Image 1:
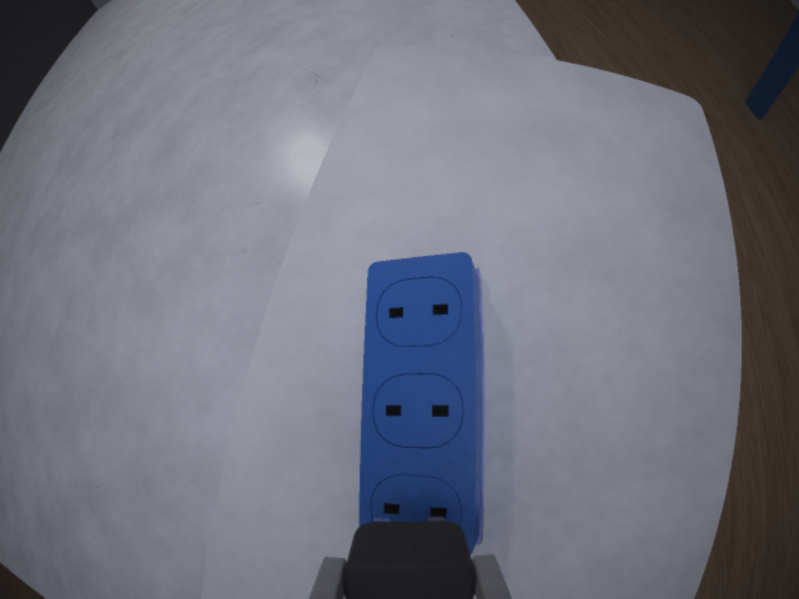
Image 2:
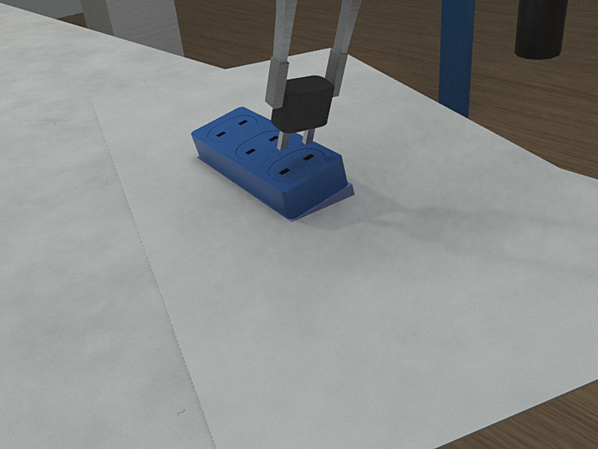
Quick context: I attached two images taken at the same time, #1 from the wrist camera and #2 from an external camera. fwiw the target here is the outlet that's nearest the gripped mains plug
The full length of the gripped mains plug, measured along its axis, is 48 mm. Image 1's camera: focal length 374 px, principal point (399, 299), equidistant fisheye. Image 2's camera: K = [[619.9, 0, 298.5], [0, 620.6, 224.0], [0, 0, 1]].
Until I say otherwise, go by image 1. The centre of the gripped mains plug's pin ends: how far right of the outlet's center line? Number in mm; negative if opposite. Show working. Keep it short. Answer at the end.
Tip at (408, 521), outlet at (414, 511)
Gap along the axis ≈ 14.8 mm
Pushed straight in, it lands at (418, 513)
Its miss has a component of 4.0 px right
Scale that way ≈ 2.15 px/mm
Offset = 4.0 / 2.15 = 1.9 mm
Answer: 1.9

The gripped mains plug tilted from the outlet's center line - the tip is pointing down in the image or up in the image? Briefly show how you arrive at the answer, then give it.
Tip at (408, 521)
30 mm back along its center line: (409, 561)
If it were straight, that would be at (382, 542)
The difference has a component of 18.4 px down in the image
At about 2.56 px/mm, that's 18.4 / 2.56 = 7.2 mm
Its back end leans asin(7.2 / 30) = 14° that way, so its tip points up in the image
Answer: Up

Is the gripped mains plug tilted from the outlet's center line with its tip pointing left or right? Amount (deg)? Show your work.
Tip at (408, 521)
30 mm back along its center line: (409, 561)
If it were straight, that would be at (382, 542)
The difference has a component of 24.4 px right
At about 2.81 px/mm, that's 24.4 / 2.81 = 8.7 mm
Its back end leans asin(8.7 / 30) = 17° that way, so its tip points left
Answer: Left, 17 degrees
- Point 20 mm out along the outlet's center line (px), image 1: (400, 522)
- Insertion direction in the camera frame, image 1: [0.31, 0.30, 0.90]
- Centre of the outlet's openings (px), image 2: (296, 164)
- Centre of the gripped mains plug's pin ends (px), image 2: (294, 146)
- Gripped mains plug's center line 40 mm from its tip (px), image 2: (304, 94)
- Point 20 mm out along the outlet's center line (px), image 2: (290, 140)
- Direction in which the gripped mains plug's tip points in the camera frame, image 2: [-0.16, 0.78, 0.61]
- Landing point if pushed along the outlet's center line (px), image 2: (299, 163)
